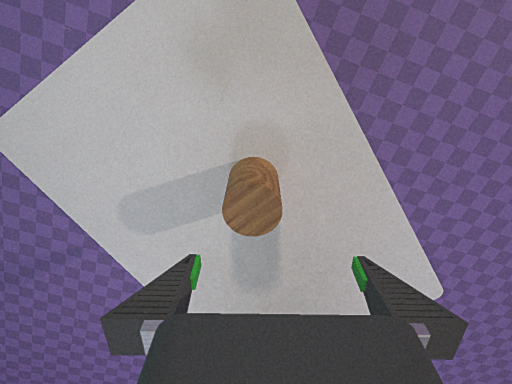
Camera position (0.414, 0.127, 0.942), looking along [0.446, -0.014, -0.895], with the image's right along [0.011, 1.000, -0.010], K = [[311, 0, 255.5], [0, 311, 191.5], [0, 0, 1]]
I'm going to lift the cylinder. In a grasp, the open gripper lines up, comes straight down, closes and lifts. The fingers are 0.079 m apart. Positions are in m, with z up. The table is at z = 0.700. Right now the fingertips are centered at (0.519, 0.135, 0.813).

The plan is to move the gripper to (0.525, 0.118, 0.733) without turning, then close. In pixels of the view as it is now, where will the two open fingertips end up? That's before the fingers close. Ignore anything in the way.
(197, 199) and (300, 200)

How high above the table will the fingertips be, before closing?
0.033 m

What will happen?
It's held firmly, and lifts cleanly.

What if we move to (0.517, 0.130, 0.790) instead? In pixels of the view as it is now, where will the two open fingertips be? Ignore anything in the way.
(199, 231) and (334, 233)

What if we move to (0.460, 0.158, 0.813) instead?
(241, 153) and (421, 155)
